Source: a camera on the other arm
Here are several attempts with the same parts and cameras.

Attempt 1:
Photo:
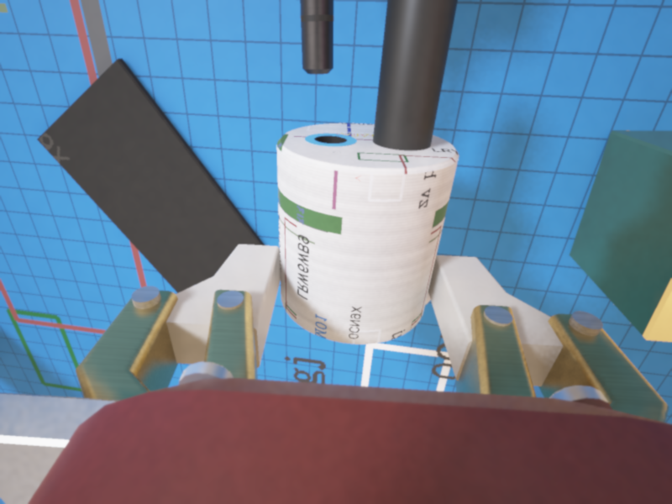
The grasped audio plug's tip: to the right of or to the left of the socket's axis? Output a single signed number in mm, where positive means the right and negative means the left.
-3.1
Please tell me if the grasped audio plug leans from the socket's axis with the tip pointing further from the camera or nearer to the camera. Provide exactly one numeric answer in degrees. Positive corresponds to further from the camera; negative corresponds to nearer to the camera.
-0.1
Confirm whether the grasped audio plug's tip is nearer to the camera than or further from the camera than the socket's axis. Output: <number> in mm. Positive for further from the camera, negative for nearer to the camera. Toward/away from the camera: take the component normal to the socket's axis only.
6.6
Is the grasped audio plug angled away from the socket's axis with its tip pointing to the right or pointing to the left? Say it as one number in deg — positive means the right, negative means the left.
2.7
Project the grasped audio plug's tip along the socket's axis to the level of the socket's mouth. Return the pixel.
(316, 131)

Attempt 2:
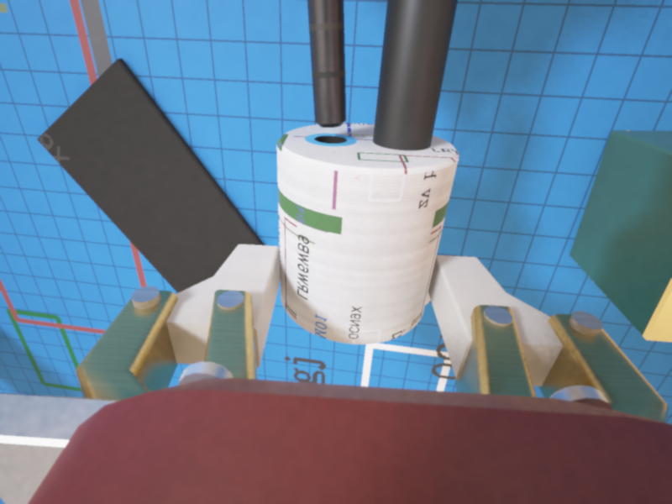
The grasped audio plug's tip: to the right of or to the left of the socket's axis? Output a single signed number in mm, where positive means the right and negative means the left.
-0.1
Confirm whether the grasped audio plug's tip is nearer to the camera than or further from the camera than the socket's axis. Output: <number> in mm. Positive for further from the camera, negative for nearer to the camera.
0.0
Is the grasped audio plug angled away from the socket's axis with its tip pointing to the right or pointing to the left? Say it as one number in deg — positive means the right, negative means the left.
5.3
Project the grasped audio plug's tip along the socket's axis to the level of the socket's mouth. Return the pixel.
(330, 139)

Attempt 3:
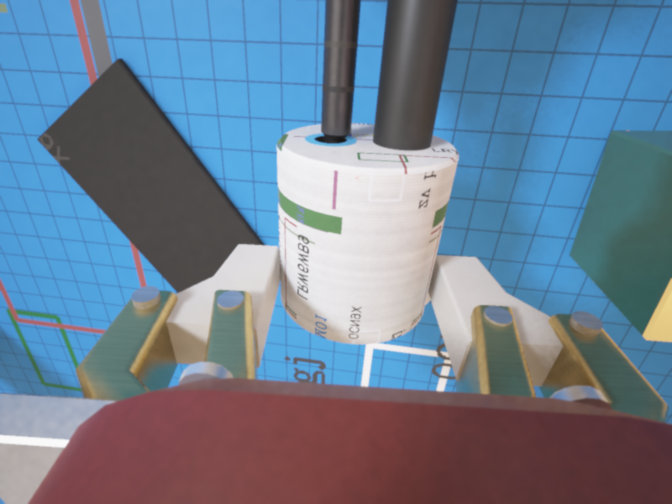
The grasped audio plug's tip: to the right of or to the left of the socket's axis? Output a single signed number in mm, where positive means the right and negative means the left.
1.0
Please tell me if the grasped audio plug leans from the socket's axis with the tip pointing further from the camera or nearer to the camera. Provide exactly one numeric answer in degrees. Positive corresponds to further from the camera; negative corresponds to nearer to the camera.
0.0
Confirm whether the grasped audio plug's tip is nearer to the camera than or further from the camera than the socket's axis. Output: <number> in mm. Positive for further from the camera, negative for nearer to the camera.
2.3
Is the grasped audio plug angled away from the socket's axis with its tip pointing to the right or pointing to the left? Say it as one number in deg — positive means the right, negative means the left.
0.0
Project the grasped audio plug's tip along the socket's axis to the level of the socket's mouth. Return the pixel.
(335, 137)

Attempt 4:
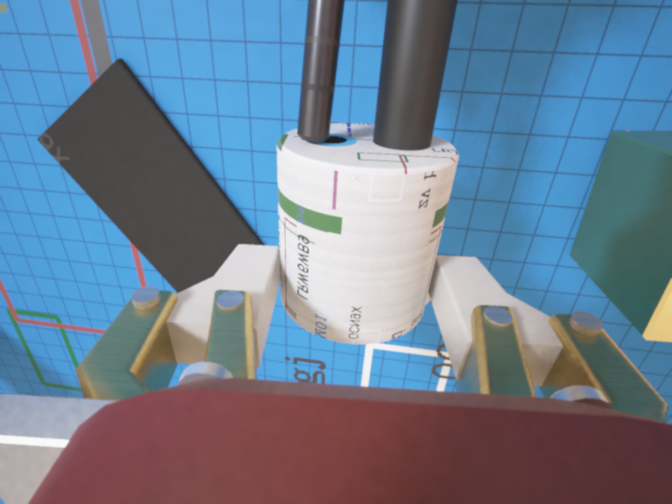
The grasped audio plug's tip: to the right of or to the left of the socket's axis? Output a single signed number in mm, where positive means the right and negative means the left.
-3.6
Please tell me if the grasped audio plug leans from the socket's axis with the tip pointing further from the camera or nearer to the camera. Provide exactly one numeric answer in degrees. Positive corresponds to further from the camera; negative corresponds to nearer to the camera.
-8.1
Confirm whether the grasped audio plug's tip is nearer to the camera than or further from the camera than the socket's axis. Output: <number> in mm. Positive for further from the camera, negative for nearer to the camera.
-3.3
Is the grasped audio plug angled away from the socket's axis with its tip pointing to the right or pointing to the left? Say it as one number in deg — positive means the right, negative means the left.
-4.2
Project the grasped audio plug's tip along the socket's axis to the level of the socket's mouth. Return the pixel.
(312, 143)

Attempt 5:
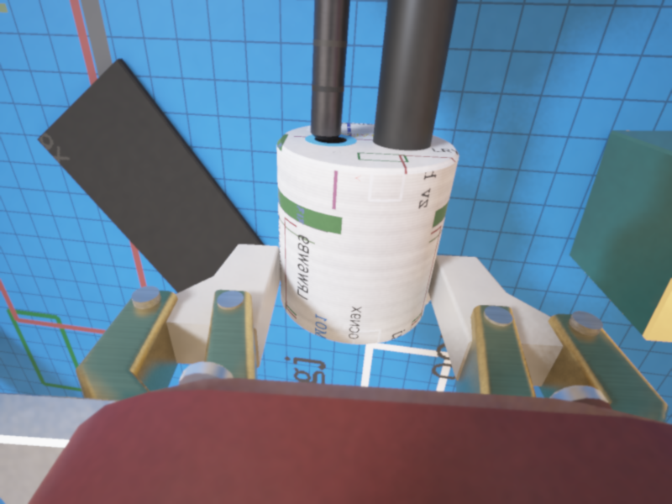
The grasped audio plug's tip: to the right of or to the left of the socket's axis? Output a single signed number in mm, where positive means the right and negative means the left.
-1.1
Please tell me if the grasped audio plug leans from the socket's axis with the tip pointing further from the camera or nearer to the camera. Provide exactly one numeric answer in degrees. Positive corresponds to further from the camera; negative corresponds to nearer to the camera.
-1.3
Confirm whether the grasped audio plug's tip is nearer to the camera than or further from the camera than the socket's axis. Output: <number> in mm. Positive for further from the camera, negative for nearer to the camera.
0.7
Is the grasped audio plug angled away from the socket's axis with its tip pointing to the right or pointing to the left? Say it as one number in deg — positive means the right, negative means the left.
-0.5
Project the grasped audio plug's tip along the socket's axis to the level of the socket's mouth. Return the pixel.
(325, 138)

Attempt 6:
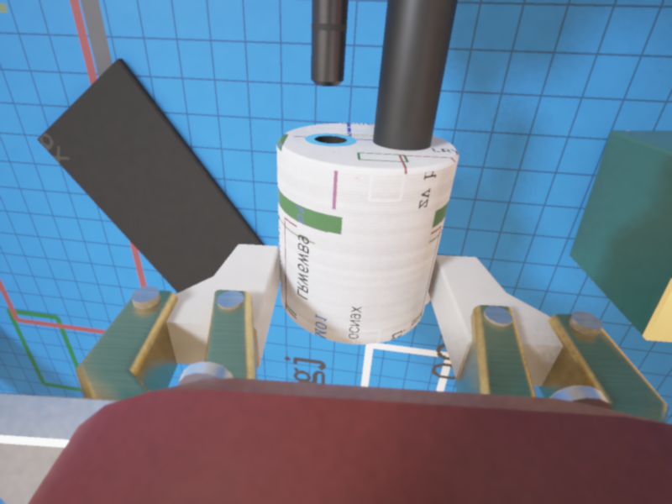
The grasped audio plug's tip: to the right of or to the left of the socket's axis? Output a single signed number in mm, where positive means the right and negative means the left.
-1.2
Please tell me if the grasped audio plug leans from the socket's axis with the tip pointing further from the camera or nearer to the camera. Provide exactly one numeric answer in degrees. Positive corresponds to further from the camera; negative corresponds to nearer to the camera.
1.5
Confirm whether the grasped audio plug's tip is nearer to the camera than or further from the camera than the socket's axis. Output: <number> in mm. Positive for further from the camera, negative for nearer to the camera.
0.2
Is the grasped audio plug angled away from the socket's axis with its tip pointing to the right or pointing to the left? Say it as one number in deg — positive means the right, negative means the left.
0.2
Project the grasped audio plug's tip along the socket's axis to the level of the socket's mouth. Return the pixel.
(324, 139)

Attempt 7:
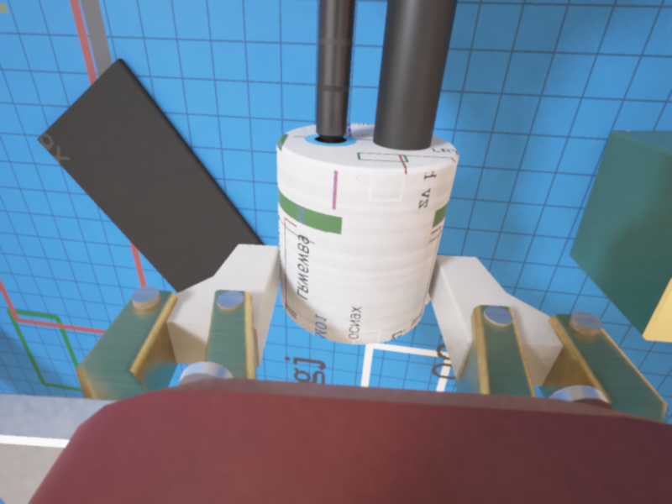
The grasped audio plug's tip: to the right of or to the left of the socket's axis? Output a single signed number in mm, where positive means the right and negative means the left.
0.0
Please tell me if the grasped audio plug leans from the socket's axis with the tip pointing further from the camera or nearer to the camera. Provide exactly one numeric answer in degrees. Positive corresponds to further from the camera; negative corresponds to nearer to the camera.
0.0
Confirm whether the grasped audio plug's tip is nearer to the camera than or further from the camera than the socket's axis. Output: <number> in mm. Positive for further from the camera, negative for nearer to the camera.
0.0
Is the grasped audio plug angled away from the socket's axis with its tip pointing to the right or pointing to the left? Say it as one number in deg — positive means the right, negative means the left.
0.0
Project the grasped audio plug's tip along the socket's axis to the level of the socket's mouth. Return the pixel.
(330, 139)
